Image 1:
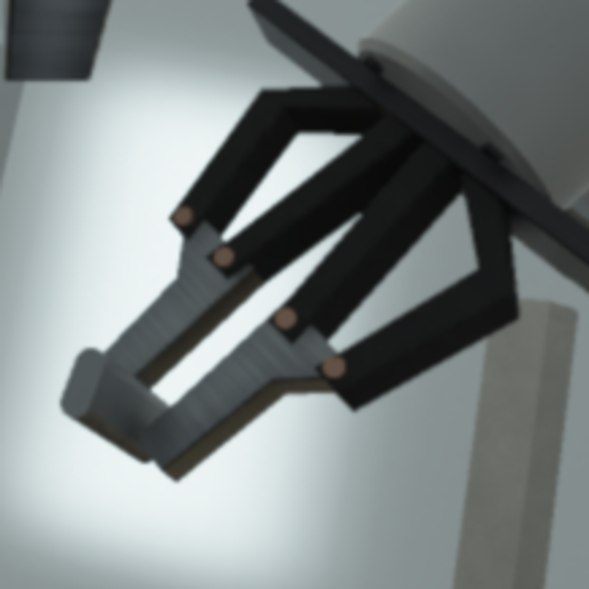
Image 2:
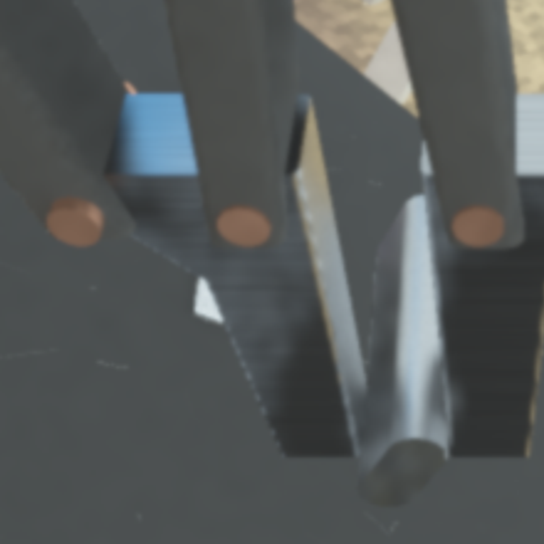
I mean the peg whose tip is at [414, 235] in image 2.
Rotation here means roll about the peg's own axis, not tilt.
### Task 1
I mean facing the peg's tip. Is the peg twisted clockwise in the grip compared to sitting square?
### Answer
no
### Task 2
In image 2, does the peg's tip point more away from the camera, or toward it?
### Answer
away
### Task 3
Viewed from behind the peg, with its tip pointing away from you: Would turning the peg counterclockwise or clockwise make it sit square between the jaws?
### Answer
counterclockwise
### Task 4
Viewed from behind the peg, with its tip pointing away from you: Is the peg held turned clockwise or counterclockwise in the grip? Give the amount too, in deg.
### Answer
clockwise, 29.2°
